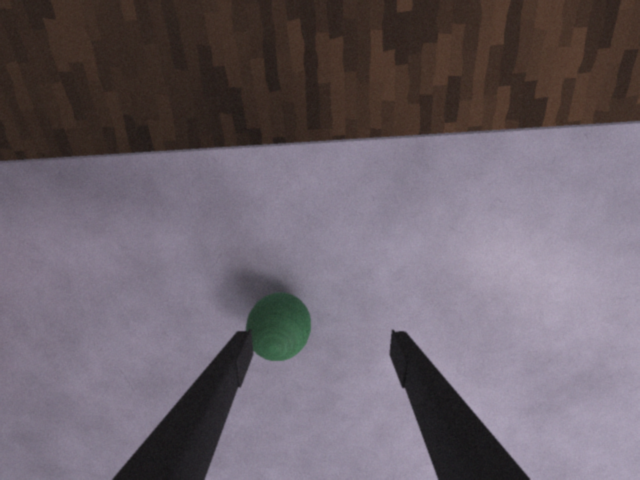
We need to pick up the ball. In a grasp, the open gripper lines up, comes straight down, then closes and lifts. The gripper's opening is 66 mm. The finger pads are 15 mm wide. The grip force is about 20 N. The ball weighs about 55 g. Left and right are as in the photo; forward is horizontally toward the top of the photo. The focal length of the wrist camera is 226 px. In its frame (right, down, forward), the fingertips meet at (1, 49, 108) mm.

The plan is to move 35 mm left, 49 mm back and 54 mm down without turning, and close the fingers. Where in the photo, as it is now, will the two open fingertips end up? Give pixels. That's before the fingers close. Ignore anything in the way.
(232, 345) and (317, 345)

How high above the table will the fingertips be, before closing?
53 mm

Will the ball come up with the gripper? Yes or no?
No

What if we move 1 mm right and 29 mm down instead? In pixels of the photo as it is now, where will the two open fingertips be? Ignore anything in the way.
(268, 307) and (377, 308)

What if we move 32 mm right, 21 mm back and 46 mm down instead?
(320, 320) and (414, 320)
